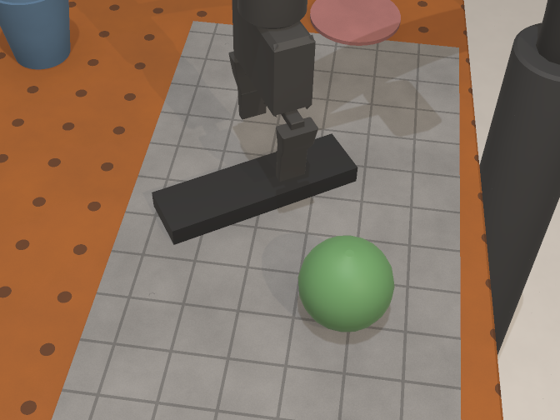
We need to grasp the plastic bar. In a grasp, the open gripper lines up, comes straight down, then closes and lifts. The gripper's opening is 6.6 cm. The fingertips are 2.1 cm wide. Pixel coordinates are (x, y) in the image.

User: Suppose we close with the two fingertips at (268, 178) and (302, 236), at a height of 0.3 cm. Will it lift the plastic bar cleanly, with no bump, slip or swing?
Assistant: No.
